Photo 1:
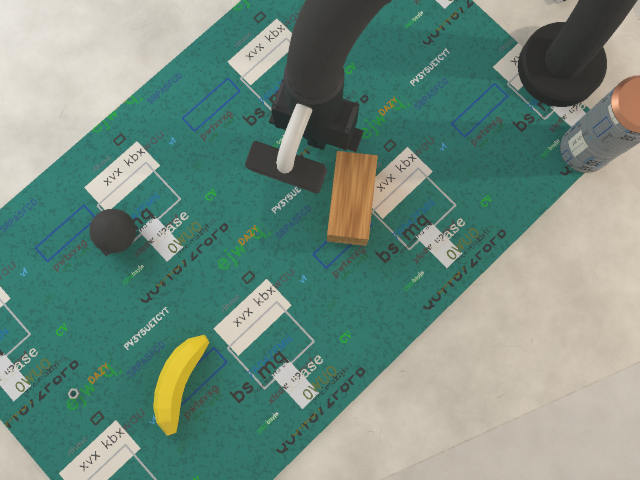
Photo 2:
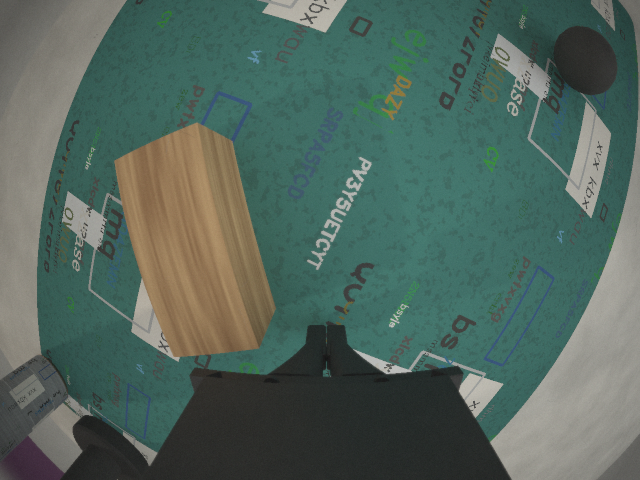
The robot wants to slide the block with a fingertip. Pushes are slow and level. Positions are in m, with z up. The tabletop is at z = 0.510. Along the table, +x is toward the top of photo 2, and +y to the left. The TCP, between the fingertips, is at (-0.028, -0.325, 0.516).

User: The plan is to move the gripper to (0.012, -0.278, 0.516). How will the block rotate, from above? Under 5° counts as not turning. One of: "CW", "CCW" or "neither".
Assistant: CW

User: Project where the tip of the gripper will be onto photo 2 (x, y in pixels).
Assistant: (227, 253)

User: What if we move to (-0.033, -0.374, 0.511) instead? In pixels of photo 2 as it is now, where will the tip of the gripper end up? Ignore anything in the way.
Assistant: (417, 333)

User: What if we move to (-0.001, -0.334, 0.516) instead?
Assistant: (346, 282)
